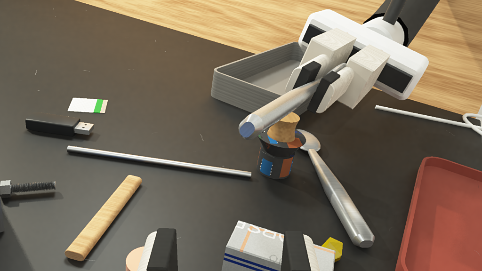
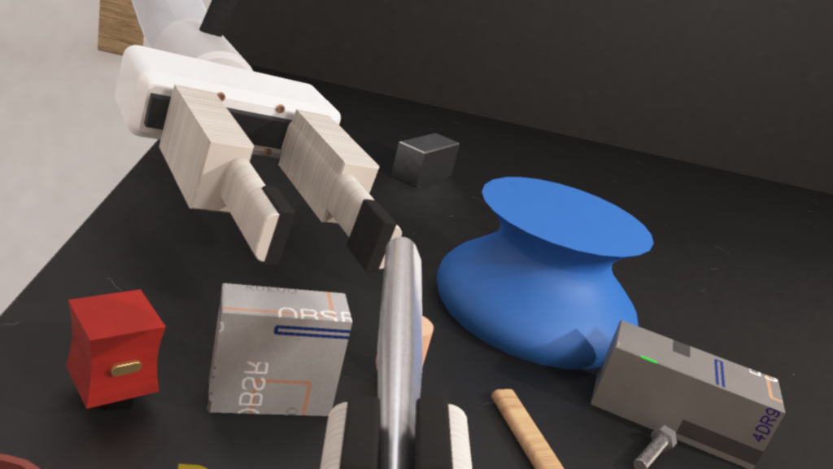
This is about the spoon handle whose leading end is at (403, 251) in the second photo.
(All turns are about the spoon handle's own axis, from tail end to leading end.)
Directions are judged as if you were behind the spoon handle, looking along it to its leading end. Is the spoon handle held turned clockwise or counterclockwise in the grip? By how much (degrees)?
Counterclockwise, 20°
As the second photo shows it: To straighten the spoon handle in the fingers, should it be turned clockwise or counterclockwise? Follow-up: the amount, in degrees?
Clockwise, 20°
